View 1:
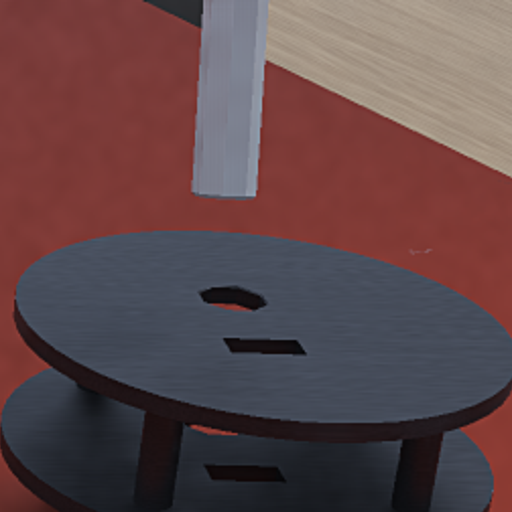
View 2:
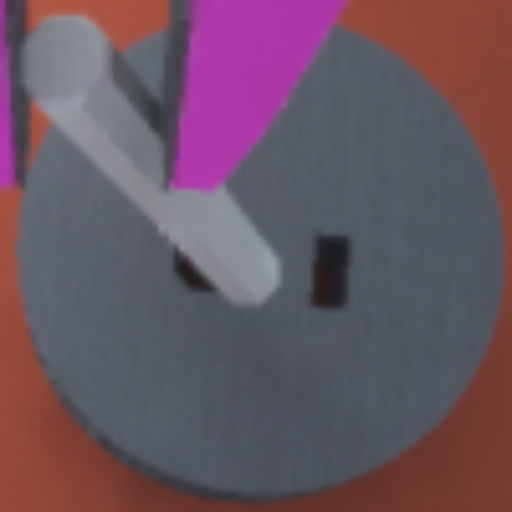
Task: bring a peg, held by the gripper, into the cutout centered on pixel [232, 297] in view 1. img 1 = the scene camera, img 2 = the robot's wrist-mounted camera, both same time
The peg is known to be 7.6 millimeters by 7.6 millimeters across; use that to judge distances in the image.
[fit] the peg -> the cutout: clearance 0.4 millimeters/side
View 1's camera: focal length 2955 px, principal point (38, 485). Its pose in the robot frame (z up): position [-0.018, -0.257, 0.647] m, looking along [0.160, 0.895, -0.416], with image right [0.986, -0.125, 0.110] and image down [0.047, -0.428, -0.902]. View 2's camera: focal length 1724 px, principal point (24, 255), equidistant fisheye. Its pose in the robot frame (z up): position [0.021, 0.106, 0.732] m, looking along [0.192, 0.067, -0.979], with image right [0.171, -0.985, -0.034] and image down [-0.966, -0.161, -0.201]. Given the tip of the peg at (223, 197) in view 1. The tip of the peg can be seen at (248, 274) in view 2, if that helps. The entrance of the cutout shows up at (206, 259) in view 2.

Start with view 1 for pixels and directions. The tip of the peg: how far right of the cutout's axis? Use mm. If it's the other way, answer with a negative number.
-3.1
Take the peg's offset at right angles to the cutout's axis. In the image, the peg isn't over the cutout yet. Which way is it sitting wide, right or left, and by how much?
Left, 3.1 mm
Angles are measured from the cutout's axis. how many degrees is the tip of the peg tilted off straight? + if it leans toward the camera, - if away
+15.0°
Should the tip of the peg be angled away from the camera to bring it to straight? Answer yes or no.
yes
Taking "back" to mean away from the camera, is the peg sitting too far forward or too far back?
too far forward
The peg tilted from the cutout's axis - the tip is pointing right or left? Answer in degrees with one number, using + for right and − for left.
+4.7
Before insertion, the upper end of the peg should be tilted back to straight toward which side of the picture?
Right
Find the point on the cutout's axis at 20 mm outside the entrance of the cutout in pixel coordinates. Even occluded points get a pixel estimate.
(254, 153)
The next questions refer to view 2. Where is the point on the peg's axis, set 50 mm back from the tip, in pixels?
(153, 164)
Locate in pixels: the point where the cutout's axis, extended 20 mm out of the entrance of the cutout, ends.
(218, 226)
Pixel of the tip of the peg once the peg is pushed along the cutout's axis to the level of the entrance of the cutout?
(237, 296)
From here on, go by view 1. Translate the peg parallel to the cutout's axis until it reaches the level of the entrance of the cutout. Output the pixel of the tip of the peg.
(207, 309)
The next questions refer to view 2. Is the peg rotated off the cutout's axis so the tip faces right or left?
Right
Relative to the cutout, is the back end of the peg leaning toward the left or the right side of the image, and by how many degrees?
Toward the left side, 15.6 degrees
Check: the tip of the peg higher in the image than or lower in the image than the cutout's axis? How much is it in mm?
Lower, 5.0 mm
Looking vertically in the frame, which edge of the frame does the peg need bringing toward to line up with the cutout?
The top edge
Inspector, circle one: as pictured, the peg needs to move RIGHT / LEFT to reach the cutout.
Left
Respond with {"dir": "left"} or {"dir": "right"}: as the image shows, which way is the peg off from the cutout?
{"dir": "right"}
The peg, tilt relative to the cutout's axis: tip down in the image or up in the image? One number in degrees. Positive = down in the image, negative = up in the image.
+1.5
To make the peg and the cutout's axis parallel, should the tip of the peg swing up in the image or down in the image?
Up
